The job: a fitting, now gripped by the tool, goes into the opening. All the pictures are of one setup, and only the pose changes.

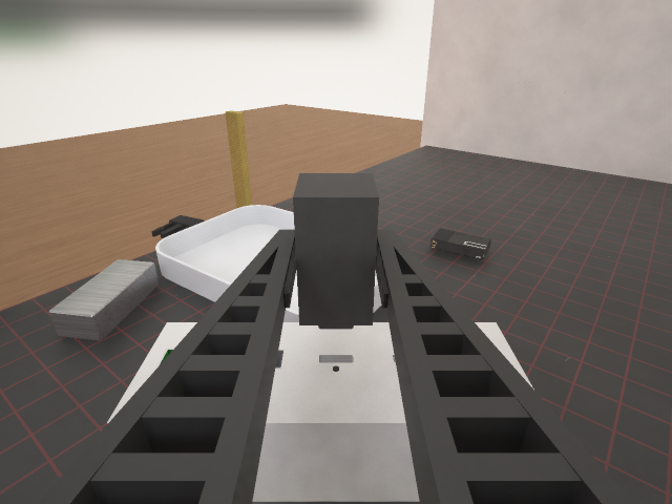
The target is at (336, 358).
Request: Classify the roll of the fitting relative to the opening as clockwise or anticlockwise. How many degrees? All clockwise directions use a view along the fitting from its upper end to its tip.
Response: 0 deg

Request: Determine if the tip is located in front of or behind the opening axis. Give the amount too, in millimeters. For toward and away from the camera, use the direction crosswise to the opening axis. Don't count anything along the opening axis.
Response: 0.0 mm

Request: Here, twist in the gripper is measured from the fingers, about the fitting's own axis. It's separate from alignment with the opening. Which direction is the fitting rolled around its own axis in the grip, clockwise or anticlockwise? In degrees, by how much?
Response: 0 deg

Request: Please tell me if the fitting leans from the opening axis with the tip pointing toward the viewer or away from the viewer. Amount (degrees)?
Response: 0 deg

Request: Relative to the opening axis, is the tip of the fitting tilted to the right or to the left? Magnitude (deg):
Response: 0 deg

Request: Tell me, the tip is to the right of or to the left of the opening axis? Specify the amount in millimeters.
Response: 0.0 mm

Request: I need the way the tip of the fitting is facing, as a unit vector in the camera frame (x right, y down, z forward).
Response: [0.00, 0.89, 0.46]

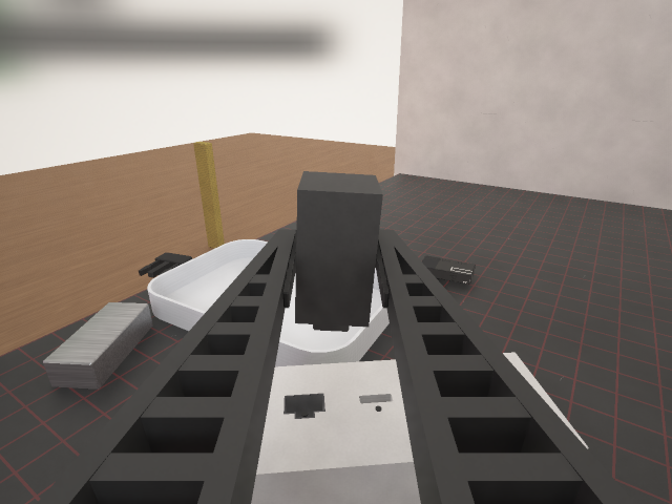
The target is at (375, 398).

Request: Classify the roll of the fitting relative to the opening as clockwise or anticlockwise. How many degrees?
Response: 5 deg clockwise

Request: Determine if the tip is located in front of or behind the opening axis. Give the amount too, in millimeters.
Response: 2.2 mm in front

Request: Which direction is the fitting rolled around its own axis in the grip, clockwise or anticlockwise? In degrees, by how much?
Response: 0 deg

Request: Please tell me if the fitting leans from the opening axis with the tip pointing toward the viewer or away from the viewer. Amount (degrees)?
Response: 0 deg

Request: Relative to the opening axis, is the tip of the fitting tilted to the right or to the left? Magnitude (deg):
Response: 4 deg left

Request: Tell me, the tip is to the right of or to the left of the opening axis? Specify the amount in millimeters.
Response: 14.0 mm left

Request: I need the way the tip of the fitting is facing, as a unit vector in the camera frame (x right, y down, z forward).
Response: [-0.06, 0.91, 0.41]

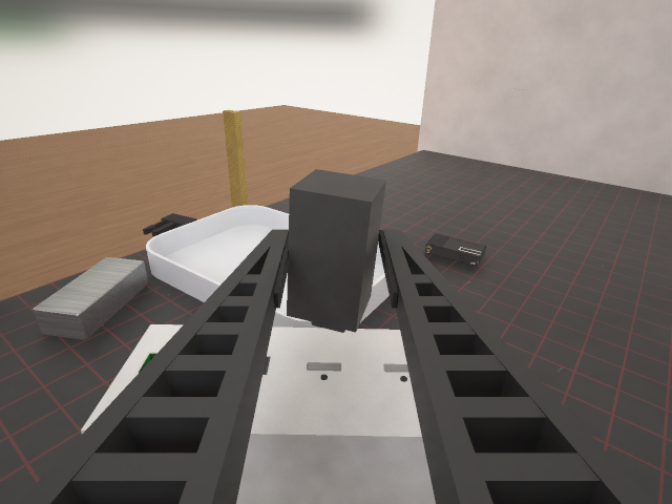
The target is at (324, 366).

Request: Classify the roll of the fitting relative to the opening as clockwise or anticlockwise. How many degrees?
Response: 16 deg clockwise

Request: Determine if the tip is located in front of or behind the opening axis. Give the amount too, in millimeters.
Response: 4.0 mm behind

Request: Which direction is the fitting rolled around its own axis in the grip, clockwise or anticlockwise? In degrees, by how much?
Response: 16 deg clockwise

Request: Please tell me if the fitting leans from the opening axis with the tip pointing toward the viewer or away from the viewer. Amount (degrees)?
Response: 1 deg toward

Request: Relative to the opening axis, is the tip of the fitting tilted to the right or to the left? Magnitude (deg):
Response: 3 deg left

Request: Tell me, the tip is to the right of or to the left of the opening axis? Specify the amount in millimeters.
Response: 1.1 mm right

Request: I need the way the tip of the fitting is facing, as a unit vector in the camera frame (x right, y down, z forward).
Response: [-0.07, 0.89, 0.45]

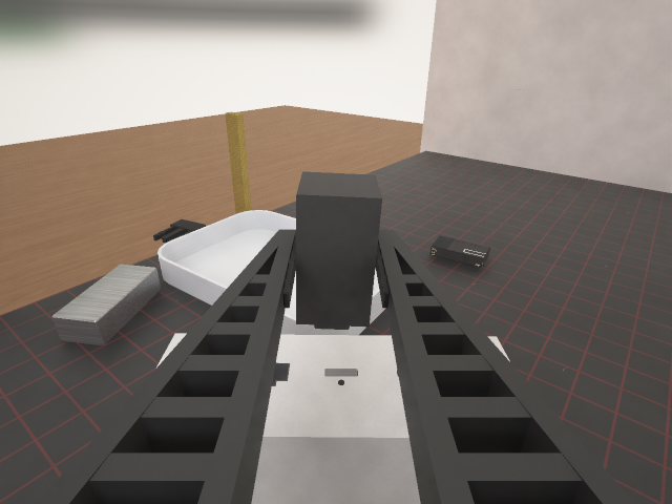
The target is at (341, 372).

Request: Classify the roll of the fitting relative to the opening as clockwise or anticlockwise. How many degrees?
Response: 0 deg

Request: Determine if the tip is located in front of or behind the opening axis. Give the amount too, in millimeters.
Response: 0.8 mm in front

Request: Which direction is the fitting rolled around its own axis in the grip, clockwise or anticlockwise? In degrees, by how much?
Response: 0 deg

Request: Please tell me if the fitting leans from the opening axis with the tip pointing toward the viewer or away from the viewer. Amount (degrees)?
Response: 1 deg toward

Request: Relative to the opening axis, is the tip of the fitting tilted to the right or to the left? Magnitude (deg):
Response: 2 deg left

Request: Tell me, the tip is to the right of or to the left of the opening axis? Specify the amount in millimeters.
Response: 3.1 mm left

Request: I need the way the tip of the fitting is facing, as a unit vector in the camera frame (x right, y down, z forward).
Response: [-0.05, 0.89, 0.45]

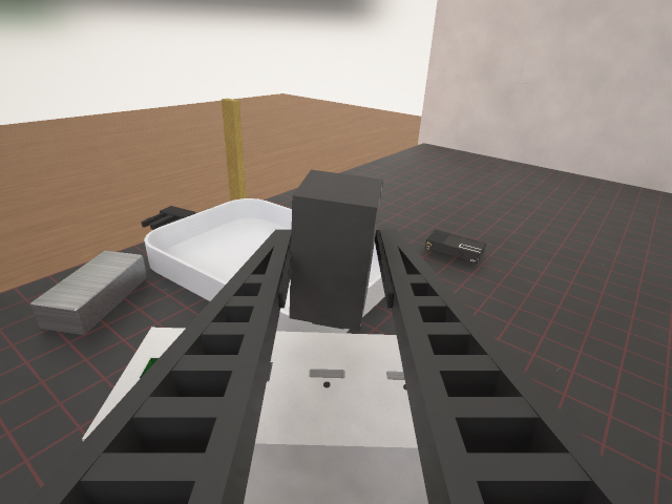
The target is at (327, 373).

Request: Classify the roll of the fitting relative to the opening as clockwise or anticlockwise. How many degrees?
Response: 10 deg clockwise

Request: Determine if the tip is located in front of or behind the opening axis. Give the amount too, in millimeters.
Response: 7.5 mm behind

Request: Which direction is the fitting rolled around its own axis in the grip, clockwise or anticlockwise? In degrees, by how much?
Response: 10 deg clockwise

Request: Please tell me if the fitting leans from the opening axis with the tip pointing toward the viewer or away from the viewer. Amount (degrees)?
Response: 2 deg away

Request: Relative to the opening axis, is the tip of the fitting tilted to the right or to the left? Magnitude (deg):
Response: 2 deg left

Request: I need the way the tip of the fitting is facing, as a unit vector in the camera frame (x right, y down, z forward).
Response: [-0.08, 0.86, 0.51]

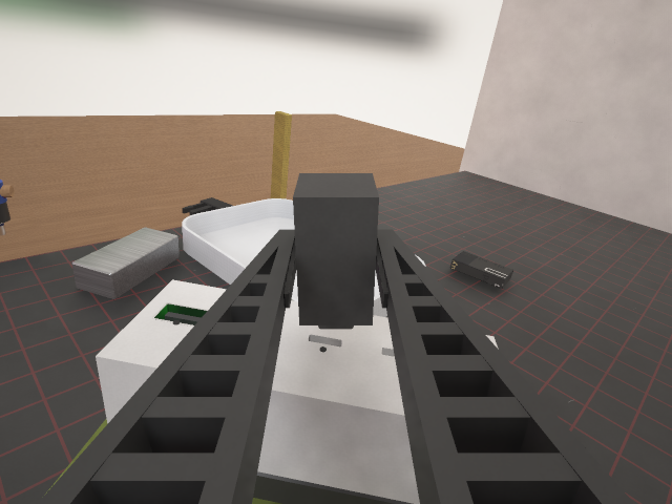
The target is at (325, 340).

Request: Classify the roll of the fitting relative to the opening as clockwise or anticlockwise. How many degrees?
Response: 8 deg anticlockwise

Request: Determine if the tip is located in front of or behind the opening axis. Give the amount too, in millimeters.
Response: 3.1 mm in front

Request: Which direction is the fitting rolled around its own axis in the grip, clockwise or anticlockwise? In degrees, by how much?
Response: 0 deg

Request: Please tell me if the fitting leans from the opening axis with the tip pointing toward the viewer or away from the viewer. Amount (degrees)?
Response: 2 deg away

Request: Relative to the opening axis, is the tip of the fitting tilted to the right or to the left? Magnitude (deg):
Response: 7 deg right

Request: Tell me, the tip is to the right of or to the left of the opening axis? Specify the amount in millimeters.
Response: 2.5 mm right

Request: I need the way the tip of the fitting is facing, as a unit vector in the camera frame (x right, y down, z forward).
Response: [0.00, 0.89, 0.46]

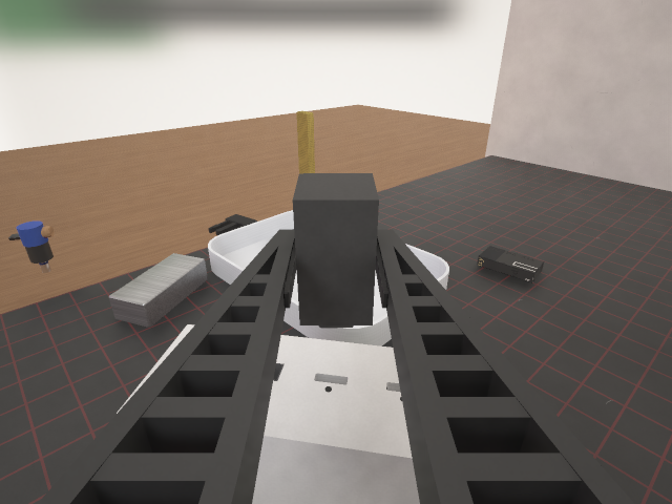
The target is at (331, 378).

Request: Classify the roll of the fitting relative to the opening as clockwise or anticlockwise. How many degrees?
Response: 10 deg anticlockwise

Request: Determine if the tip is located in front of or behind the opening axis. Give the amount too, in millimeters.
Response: 0.5 mm behind

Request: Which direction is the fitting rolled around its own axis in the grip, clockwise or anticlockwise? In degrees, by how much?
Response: 0 deg

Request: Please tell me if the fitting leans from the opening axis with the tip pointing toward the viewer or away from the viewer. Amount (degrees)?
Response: 2 deg away

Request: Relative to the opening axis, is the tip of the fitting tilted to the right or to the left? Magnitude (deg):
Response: 0 deg

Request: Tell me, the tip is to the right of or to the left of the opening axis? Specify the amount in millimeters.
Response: 1.6 mm right

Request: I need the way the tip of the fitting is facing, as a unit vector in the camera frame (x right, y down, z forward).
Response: [0.00, 0.87, 0.49]

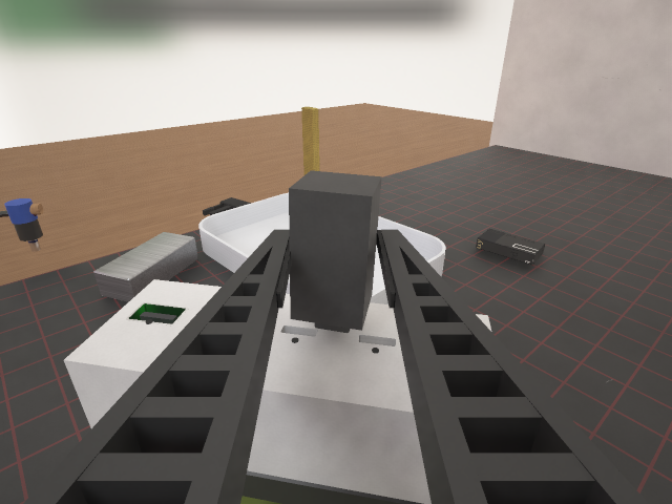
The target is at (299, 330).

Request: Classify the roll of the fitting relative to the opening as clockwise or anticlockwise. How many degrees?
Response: 2 deg clockwise

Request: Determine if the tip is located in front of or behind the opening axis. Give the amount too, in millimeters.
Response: 1.5 mm in front

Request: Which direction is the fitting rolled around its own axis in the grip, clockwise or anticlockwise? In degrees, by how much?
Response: 12 deg clockwise

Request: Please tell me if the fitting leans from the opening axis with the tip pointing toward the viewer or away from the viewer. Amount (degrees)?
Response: 3 deg toward

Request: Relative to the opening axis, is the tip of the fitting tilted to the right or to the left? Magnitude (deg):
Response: 2 deg left

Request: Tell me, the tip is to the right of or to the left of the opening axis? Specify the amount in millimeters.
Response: 9.7 mm right

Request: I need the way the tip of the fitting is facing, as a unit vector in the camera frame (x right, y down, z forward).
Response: [-0.04, 0.91, 0.41]
